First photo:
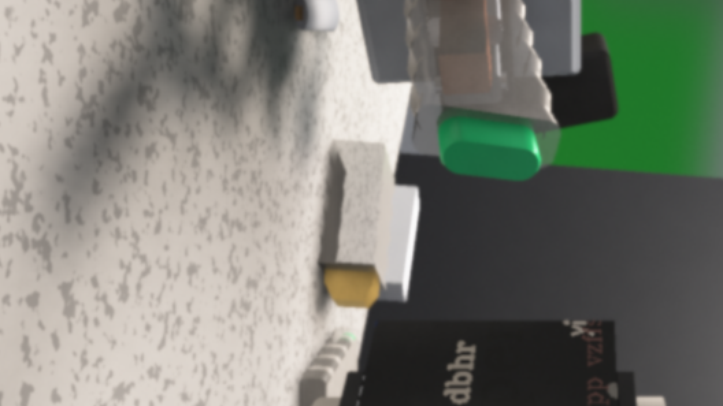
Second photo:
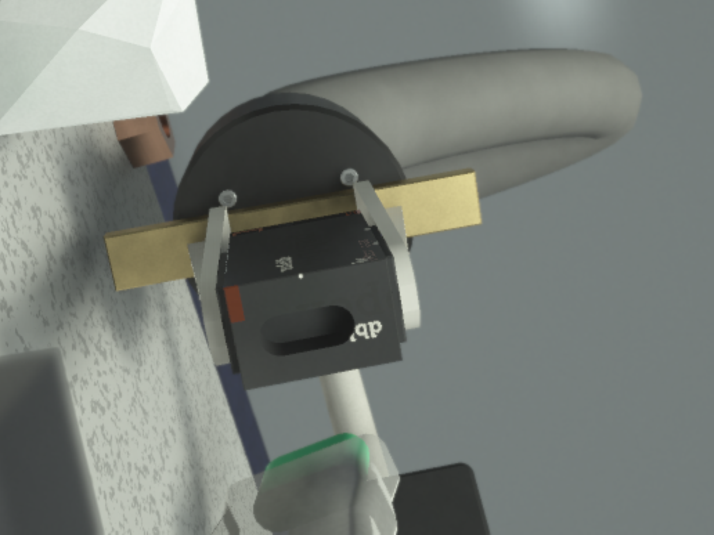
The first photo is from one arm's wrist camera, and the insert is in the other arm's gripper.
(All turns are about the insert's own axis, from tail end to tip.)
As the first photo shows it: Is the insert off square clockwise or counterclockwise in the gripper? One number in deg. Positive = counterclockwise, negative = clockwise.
-15

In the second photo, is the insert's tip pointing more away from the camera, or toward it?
away

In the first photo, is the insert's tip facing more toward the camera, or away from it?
toward

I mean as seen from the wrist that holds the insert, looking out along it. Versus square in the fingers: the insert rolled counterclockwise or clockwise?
counterclockwise
